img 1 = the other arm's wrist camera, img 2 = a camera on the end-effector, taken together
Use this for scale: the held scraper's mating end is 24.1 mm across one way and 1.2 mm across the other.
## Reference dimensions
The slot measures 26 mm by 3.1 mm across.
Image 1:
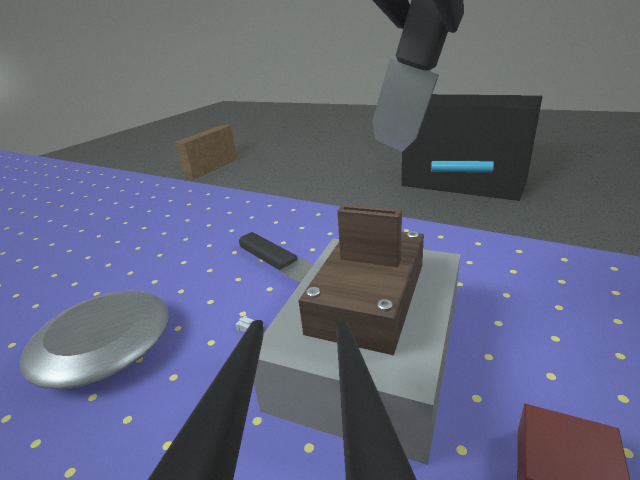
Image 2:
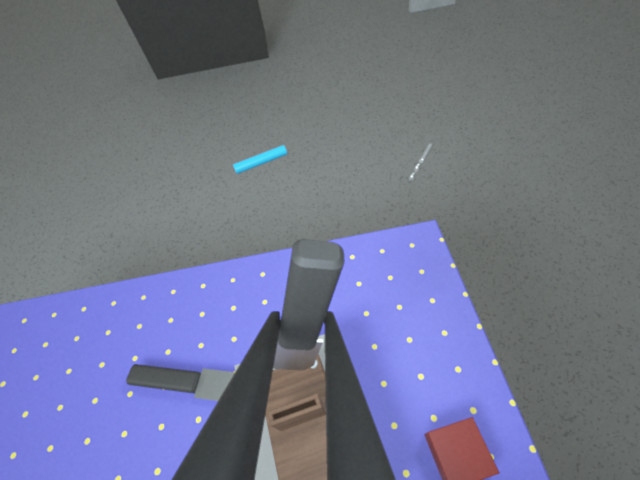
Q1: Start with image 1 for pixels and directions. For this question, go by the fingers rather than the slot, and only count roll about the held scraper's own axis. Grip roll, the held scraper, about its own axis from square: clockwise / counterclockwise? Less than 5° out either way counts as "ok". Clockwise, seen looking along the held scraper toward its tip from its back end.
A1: ok
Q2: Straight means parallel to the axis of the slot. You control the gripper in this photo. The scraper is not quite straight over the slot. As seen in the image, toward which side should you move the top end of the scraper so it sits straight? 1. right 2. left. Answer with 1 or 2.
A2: 2
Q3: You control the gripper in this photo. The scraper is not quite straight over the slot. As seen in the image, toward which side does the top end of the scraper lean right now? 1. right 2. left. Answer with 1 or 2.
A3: 1
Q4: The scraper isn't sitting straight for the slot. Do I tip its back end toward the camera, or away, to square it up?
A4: Away
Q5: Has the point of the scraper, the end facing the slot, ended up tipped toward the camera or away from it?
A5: Away from it
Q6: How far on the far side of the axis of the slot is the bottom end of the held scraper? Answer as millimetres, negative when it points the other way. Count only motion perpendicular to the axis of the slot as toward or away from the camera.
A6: 12
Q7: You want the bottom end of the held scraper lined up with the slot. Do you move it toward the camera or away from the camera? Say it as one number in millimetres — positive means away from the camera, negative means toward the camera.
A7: -12
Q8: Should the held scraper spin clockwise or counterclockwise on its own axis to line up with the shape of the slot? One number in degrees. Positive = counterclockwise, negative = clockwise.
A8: 17.0
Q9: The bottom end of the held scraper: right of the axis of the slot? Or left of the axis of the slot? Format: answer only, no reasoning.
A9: right
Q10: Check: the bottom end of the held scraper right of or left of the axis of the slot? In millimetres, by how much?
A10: right, 10 mm
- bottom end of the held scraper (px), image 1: (388, 145)
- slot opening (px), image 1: (369, 209)
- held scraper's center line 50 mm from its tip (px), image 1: (425, 31)
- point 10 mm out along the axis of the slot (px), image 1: (368, 191)
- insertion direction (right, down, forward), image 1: [0.08, 0.87, 0.49]
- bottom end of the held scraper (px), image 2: (289, 369)
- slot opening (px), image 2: (294, 409)
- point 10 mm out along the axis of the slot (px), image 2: (291, 406)
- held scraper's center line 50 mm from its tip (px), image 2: (300, 325)
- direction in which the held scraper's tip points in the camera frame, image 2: [-0.16, 0.65, 0.74]
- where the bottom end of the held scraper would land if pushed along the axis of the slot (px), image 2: (297, 380)
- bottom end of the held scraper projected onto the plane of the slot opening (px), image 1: (388, 199)
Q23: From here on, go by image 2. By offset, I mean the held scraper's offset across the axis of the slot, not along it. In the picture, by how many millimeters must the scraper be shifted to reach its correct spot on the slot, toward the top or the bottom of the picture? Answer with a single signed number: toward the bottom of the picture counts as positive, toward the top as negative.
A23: +16 mm
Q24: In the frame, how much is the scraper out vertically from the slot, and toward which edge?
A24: 16 mm, toward the top edge
